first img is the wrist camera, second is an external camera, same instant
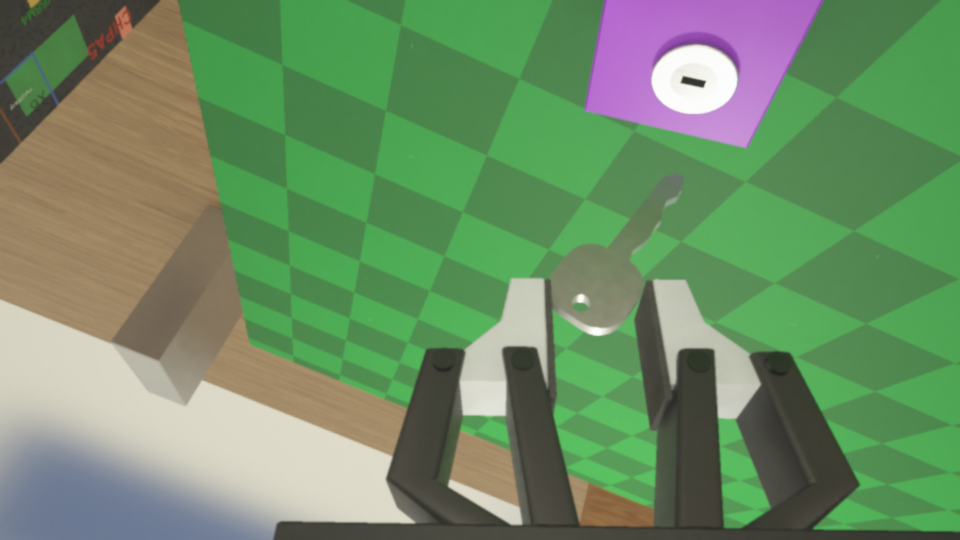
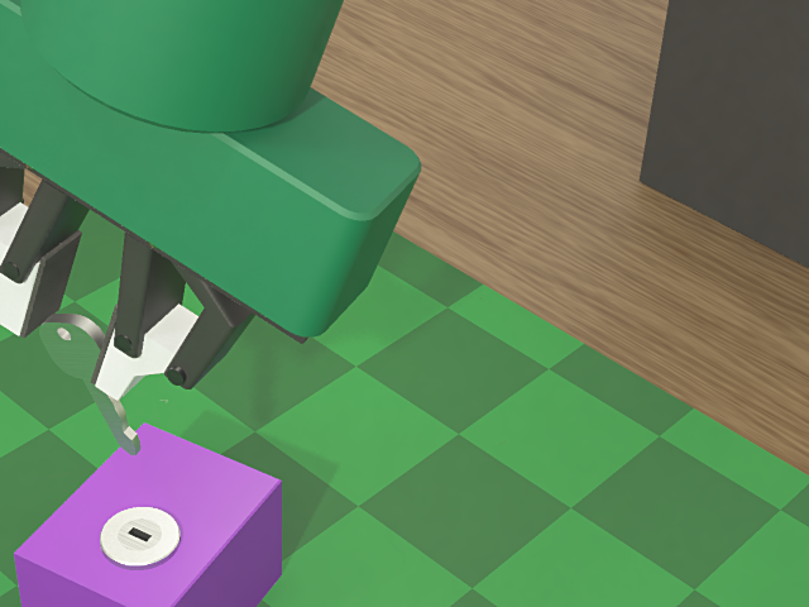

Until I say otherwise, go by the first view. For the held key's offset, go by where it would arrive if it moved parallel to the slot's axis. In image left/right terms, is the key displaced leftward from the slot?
No
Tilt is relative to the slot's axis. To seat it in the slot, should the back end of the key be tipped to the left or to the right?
right
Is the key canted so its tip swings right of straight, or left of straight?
Right
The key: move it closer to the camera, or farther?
Closer
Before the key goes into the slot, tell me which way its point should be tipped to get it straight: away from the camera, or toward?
Away
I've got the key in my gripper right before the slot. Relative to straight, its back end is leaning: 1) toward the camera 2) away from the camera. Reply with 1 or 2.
2
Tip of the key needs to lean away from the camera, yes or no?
Yes
